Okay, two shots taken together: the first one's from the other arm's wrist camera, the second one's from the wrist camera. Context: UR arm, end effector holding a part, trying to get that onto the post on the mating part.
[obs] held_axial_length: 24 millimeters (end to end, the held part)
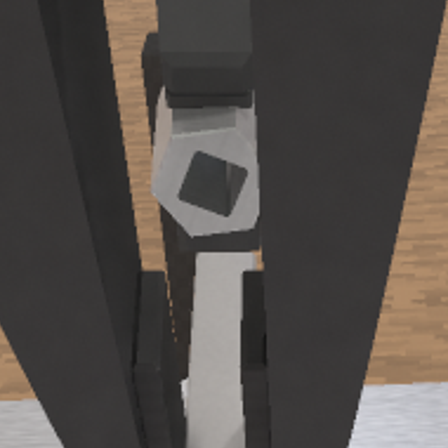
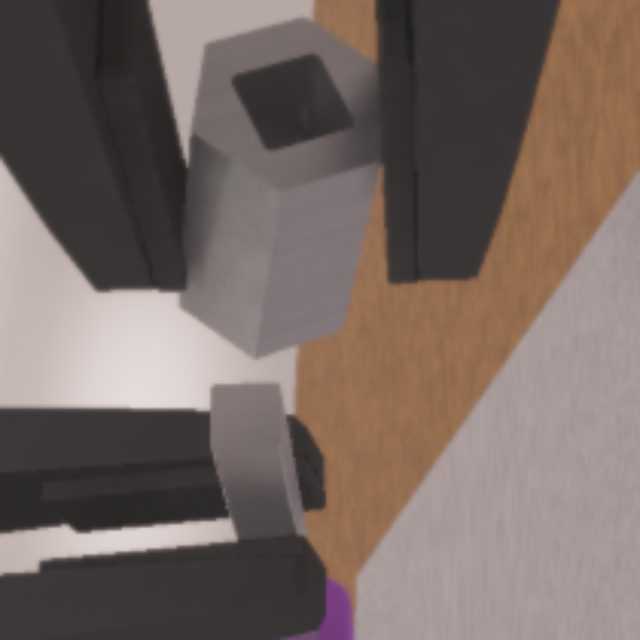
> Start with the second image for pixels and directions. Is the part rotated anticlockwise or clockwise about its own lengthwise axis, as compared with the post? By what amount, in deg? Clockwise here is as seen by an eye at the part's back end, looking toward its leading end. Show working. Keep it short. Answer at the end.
Across its leading end, its midline runs from x=183, y=306 to x=345, y=254
Matched to the post, that would run from x=176, y=276 to x=353, y=284
So it's rolled about 23° anticlockwise
=> 23° anticlockwise

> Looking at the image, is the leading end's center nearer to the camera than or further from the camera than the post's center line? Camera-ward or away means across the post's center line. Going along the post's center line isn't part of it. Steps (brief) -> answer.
The second image: leading end at x=265, y=280, post at x=245, y=414
The first image: leading end at x=212, y=184, post at x=227, y=276
Let g be the gap along the axis, d the offset away from the second image's camera, and s the offset to the right in the second image
s ≈ 3.9 mm
In the second image it looks 10.2 mm out along the axis: 0.43 g + 0.9 d - 0.03 s = 10.2
In the first image it looks 10.3 mm out along the axis: 0.66 g + 0.07 d - 0.75 s = 10.3
Solving: g = 19.8 mm, d = 2.0 mm
=> further

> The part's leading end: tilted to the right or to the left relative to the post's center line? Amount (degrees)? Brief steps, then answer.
Leading end at x=265, y=280
20 mm back along its center line: x=287, y=133
If it were straight, that would be at x=241, y=141
The difference has a component of 46.9 px to the right
At about 14.22 px/mm, that's 46.9 / 14.22 = 3.3 mm
Its back end leans asin(3.3 / 20) = 9° that way, so its leading end points to the left
=> 9° left
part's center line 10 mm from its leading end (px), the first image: x=213, y=144
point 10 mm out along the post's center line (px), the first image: x=230, y=215
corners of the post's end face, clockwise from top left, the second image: x=210, y=384, x=280, y=381, x=281, y=445, x=209, y=448
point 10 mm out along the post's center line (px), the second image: x=234, y=365
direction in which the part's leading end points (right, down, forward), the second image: [-0.16, 0.46, 0.87]
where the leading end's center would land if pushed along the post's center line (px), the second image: x=284, y=387
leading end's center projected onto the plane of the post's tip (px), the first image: x=205, y=300

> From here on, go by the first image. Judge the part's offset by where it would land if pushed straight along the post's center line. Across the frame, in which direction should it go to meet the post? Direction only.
right

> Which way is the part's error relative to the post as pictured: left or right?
Left
